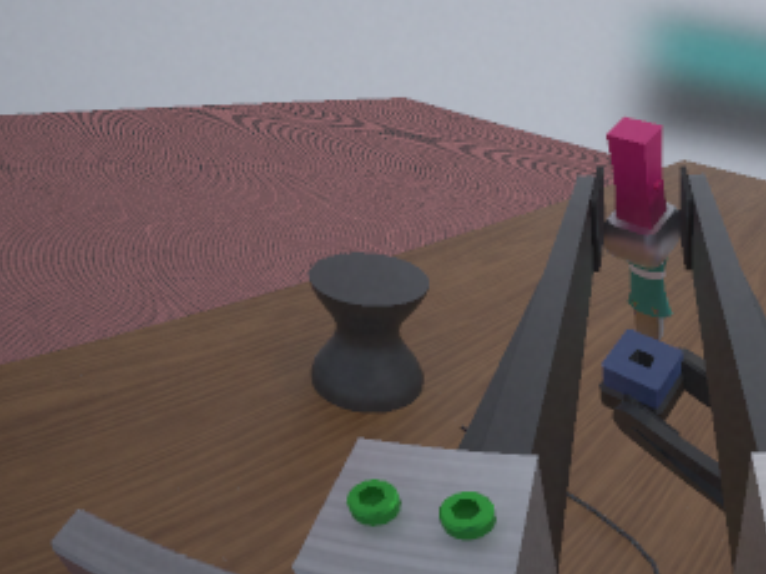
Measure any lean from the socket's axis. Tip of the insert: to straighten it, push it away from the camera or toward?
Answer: Away
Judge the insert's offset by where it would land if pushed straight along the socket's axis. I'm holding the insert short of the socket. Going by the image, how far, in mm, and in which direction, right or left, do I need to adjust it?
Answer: 2.7 mm, left
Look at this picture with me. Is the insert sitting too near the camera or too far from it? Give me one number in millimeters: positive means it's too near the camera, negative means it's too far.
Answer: +8.0 mm
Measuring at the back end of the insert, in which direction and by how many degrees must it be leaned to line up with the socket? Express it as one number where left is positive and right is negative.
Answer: -3°
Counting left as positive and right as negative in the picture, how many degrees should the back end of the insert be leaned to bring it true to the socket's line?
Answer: -3°
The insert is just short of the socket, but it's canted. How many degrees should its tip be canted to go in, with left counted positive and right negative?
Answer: +3°
